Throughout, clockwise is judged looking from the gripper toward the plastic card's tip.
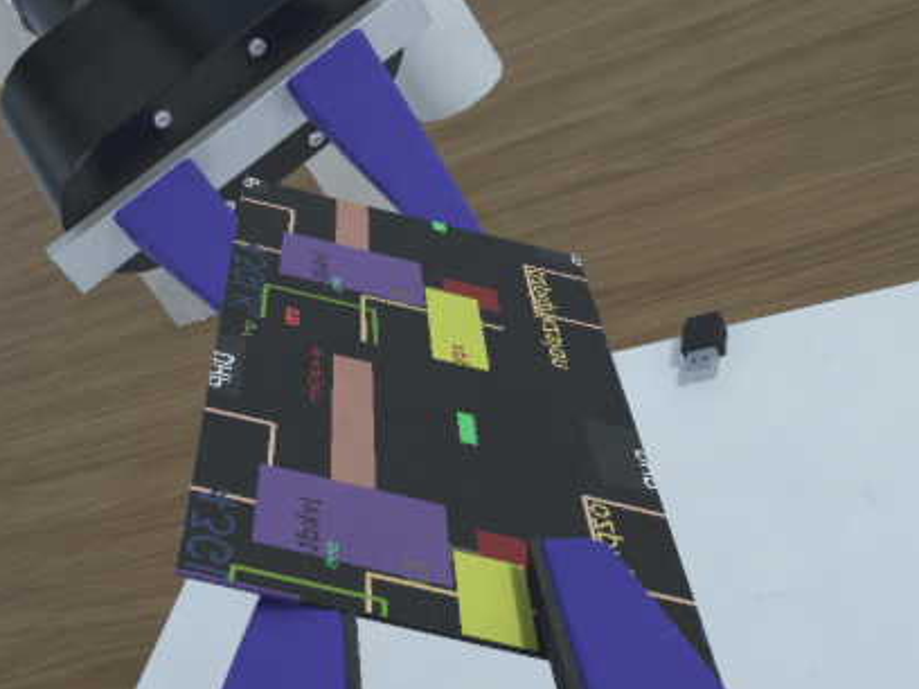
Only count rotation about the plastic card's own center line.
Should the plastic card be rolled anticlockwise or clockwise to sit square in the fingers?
Anticlockwise
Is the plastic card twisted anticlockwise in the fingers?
No
